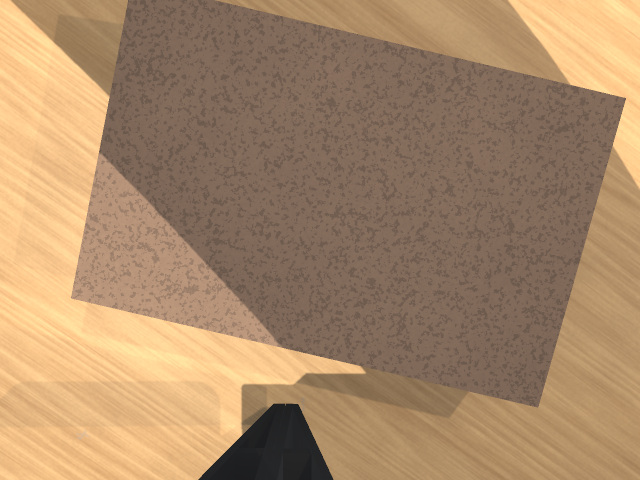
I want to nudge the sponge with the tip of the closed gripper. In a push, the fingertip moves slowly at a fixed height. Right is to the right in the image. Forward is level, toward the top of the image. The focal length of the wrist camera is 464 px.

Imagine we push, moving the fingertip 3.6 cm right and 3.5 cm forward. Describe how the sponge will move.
It slides, and turns counterclockwise by about 25° (seen from above).

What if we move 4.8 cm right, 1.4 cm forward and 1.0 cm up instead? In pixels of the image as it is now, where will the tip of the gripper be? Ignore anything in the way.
(498, 386)
